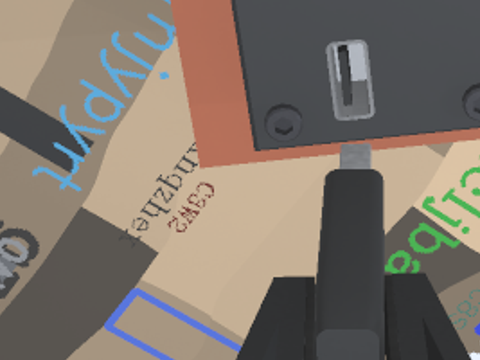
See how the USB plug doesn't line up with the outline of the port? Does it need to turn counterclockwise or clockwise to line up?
counterclockwise
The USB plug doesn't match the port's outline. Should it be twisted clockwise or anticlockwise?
anticlockwise
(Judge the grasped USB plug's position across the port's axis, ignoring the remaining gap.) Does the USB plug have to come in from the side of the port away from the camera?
Yes
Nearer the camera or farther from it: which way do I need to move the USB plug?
Nearer the camera.
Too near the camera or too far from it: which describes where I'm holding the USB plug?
Too far from it.
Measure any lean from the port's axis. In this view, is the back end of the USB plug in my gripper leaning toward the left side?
Yes
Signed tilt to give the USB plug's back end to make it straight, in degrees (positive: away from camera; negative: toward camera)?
+2°
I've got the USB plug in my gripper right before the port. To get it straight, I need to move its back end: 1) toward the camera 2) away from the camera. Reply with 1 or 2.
2
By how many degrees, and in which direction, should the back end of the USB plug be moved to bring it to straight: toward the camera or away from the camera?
2°, away from the camera
